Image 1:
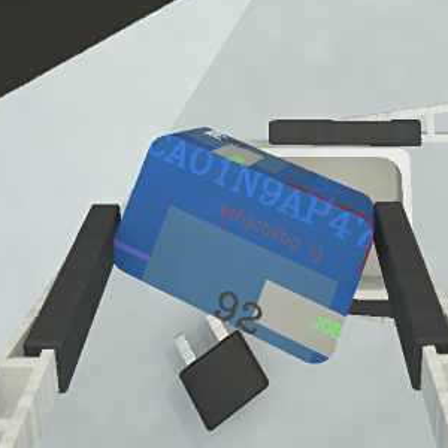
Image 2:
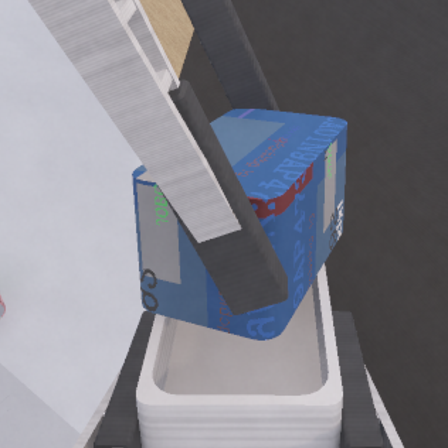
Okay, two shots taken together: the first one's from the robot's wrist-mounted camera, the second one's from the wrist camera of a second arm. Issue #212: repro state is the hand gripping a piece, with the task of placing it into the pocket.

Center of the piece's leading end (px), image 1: (262, 217)
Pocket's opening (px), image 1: (298, 222)
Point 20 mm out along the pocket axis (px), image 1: (294, 242)
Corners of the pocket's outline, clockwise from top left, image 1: (196, 156), (401, 156), (406, 291), (195, 287)
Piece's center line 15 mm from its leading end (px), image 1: (249, 231)
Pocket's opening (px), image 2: (244, 296)
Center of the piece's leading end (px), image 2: (253, 261)
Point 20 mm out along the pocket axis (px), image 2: (242, 210)
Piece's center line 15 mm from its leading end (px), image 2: (252, 196)
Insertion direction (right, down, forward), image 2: [0.01, 0.92, 0.38]
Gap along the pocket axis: 2.5 mm
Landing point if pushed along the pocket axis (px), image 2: (253, 270)
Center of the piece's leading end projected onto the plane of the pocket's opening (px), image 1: (263, 215)

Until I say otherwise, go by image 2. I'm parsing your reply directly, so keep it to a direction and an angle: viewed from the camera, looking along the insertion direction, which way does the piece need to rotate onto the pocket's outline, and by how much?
counterclockwise 21.7°

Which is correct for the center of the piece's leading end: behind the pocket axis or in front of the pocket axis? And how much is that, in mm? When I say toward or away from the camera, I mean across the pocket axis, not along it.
8.2 mm behind

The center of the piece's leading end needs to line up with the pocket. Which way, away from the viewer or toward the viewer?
Toward

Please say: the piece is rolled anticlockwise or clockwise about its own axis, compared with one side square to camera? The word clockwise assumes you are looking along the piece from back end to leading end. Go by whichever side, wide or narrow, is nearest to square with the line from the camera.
Clockwise

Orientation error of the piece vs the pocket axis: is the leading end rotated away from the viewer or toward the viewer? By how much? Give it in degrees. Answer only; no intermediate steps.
5.4 deg toward

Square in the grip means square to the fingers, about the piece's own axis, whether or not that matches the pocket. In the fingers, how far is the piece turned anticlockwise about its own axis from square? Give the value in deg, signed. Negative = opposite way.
-21.8
